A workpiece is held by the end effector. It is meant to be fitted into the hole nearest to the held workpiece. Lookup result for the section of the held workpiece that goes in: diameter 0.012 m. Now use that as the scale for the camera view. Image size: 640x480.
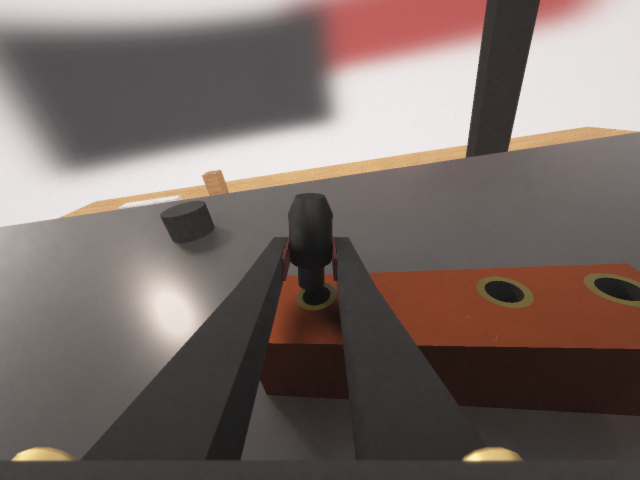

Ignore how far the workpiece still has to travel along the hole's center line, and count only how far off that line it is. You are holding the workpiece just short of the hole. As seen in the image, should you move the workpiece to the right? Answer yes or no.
Yes
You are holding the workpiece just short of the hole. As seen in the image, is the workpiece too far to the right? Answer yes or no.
No
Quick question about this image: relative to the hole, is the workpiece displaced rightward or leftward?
It's displaced leftward.
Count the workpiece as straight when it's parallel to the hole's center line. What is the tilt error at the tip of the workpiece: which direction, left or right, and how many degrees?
Left, 9°
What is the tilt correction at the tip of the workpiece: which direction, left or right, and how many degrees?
Right, 9°
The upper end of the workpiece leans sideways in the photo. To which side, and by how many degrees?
Right, 9°
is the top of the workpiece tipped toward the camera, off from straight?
no
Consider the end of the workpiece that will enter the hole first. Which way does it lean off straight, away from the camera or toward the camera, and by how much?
Toward the camera, 6°
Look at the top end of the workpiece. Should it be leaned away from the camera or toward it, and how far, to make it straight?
Toward the camera, 6 degrees
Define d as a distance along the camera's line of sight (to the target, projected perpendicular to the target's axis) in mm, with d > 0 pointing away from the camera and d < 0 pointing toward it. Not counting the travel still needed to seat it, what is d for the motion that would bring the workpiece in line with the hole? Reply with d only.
-5.7
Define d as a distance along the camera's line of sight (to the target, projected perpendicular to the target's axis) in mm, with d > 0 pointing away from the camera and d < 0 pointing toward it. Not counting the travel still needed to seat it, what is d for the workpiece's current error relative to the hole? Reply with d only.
5.7
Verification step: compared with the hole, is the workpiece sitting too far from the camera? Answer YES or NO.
YES
